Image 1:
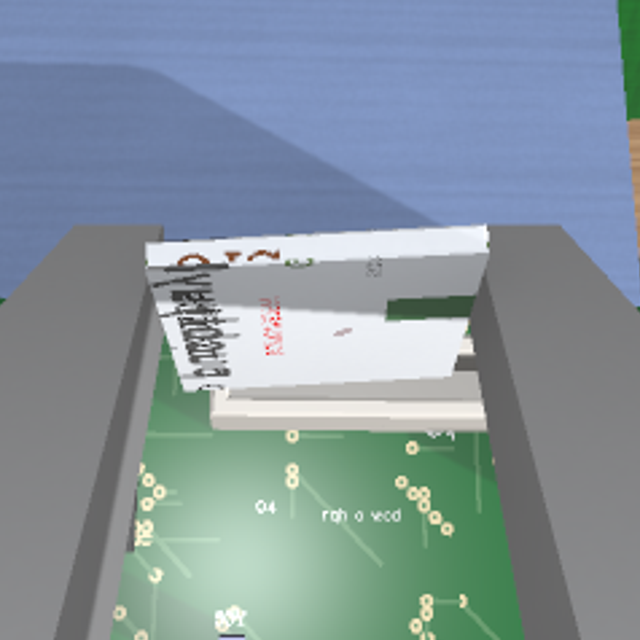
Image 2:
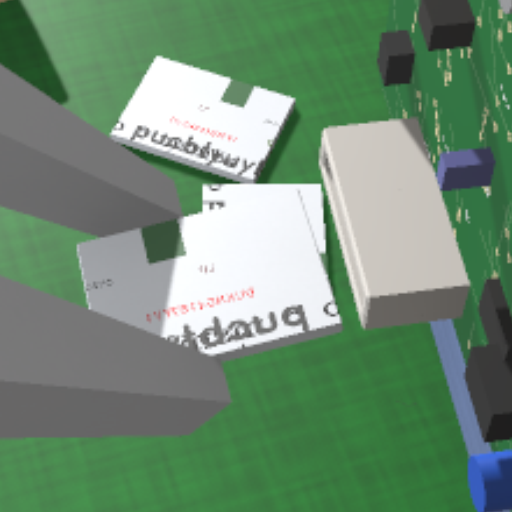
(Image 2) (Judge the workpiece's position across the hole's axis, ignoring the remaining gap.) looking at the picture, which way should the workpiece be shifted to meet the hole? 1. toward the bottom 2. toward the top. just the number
2

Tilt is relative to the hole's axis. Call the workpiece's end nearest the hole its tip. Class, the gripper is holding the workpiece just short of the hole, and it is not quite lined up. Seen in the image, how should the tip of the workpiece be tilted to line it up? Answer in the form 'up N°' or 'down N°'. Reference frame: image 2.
down 7°

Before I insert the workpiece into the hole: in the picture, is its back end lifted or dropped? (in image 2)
Dropped

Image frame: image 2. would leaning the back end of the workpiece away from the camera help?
no

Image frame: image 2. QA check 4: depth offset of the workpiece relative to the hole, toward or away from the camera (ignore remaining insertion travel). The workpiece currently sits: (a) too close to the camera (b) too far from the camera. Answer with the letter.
a

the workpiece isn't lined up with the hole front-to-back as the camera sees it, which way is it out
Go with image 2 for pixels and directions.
forward, toward the camera

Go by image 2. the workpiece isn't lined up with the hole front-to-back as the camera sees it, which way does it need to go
back, away from the camera
